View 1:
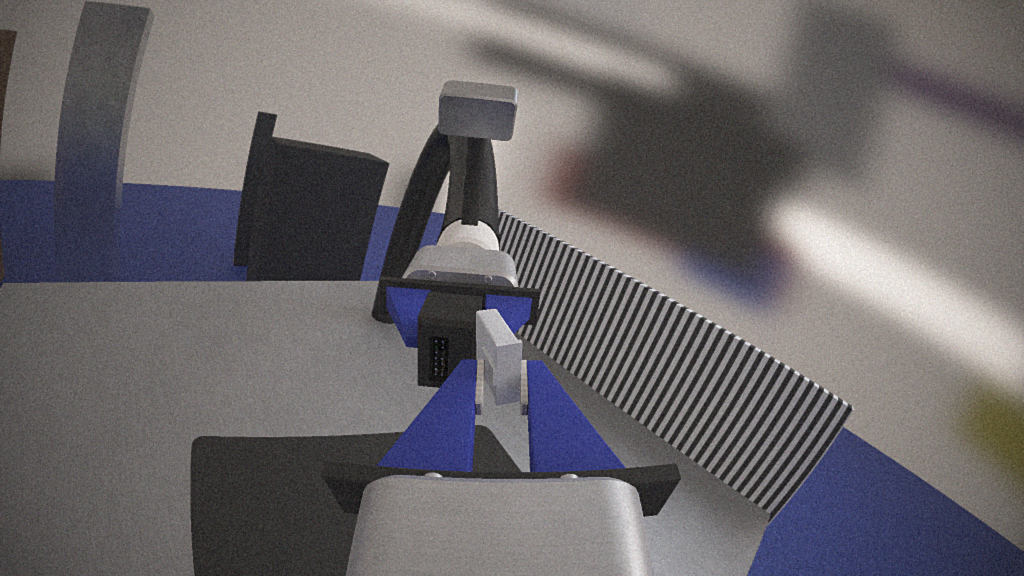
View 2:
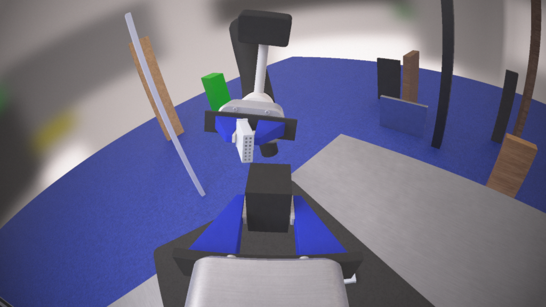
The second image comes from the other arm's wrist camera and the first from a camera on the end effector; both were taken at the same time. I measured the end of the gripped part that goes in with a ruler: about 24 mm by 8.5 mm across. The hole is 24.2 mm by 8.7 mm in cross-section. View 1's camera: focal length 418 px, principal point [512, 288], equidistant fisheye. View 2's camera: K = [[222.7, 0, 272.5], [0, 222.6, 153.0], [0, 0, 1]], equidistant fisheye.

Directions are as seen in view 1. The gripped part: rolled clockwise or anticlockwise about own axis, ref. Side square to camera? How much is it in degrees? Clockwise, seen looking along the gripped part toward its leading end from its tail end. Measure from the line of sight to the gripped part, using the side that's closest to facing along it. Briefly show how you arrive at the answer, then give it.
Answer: Across its leading end, its midline runs from [476, 337] to [496, 334]
Square to the camera, that would run from [477, 341] to [495, 330]
So it's rolled about 25° clockwise
=> 25 degrees clockwise
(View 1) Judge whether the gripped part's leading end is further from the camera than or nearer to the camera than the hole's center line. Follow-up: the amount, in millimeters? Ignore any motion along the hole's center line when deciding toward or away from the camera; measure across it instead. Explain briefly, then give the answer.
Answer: View 1: leading end at [486, 335], hole at [438, 360]
View 2: leading end at [247, 149], hole at [274, 183]
Let g be the gap along the axis, d the offset away from view 1's camera, and s the offset to the right in view 1
s ≈ 18.1 mm
In view 1 it looks -14.5 mm out along the axis: 0.53 g + 0.84 d - 0.07 s = -14.5
In view 2 it looks 24.5 mm out along the axis: 0.65 g - 0.75 d - 0.09 s = 24.5
Solving: g = 12.7 mm, d = -23.8 mm
=> 23.8 mm nearer
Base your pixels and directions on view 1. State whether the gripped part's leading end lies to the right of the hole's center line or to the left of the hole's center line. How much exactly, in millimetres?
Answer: 18.1 mm right
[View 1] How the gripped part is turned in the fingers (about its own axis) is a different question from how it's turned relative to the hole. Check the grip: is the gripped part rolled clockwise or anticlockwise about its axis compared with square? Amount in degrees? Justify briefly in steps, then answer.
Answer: Across its leading end, its midline runs from [476, 337] to [496, 334]
Square in the fingers, that would run from [476, 337] to [496, 334]
So it's rolled about 0°
=> 0 degrees
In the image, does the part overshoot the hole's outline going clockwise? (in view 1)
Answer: No.
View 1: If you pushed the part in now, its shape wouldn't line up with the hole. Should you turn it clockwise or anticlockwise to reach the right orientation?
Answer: Turn it clockwise.
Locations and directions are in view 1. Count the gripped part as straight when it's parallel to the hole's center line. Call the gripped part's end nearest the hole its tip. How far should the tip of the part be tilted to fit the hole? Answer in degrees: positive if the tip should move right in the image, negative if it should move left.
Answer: +18°
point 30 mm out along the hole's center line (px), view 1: [428, 398]
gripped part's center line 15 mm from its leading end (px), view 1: [497, 355]
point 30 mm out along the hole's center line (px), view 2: [275, 160]
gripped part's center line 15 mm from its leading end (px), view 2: [244, 140]
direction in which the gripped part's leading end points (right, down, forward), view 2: [0.29, 0.51, -0.81]
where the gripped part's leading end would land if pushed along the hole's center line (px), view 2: [245, 158]
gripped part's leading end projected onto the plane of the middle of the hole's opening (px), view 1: [487, 322]
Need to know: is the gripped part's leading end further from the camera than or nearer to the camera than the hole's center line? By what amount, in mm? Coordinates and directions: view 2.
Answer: 19.1 mm nearer
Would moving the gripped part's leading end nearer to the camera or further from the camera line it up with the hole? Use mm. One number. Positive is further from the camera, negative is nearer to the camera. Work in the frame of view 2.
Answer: 19.1
